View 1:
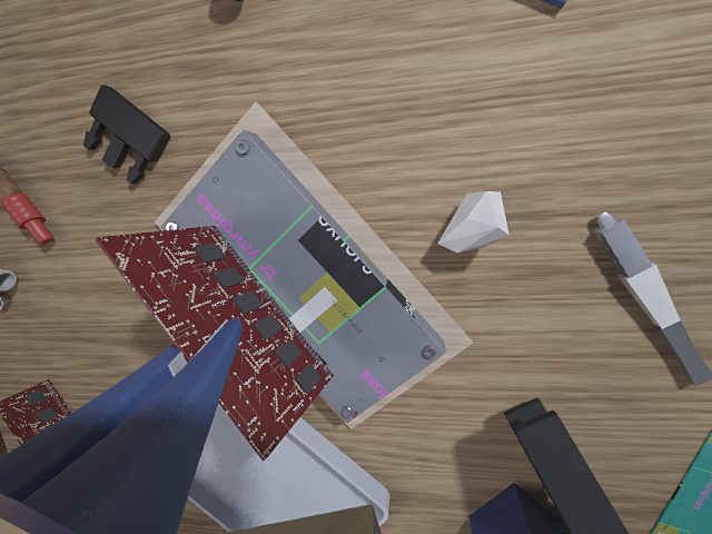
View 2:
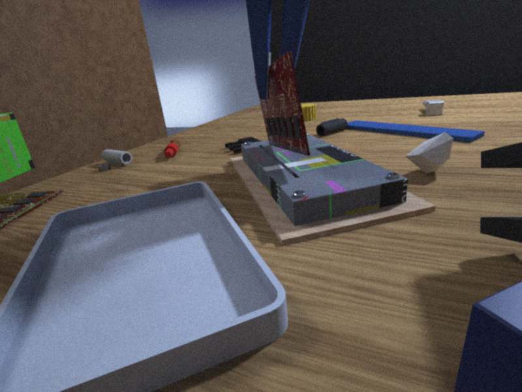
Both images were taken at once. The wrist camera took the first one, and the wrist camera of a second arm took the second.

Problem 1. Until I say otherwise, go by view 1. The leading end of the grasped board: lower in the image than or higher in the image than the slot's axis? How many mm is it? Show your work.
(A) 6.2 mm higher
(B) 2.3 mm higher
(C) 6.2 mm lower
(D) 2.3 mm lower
Leading end at (272, 299), slot at (262, 299)
Gap along the axis ≈ 6.7 mm
Pushed straight in, it lands at (277, 295)
Its miss has a component of 4.3 px toward the top of the picture
Scale that way ≈ 1.89 px/mm
Offset = 4.3 / 1.89 = 2.3 mm
Final answer: B
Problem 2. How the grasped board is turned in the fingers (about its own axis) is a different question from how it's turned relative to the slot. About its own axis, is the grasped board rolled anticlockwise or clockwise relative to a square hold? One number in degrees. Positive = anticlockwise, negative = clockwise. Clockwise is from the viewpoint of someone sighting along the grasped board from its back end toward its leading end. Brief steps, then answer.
Across its leading end, its midline runs from (217, 230) to (329, 372)
Square in the fingers, that would run from (247, 210) to (296, 384)
So it's rolled about 27° anticlockwise
Final answer: 27
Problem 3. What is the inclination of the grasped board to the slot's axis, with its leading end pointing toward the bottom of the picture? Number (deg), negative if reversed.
2
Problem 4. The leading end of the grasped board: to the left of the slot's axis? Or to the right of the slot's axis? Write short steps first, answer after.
Leading end at (272, 299), slot at (262, 299)
Gap along the axis ≈ 6.7 mm
Pushed straight in, it lands at (277, 295)
Its miss has a component of 15.1 px to the right
Scale that way ≈ 1.88 px/mm
Offset = 15.1 / 1.88 = 8.0 mm
Final answer: right
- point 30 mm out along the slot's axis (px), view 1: (233, 321)
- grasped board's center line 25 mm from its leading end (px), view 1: (239, 316)
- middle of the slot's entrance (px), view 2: (275, 158)
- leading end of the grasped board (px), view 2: (285, 149)
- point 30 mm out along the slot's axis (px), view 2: (271, 117)
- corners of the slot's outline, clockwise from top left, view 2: (258, 145), (261, 145), (299, 176), (294, 177)
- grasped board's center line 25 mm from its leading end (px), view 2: (278, 114)
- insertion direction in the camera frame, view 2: [0.10, 0.92, 0.39]
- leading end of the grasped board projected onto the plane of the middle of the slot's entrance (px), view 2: (286, 158)
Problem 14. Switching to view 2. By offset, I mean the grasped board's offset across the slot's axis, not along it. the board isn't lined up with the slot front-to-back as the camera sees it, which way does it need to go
back, away from the camera
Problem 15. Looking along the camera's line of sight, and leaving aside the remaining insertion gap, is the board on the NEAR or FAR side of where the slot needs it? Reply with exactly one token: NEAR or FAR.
NEAR
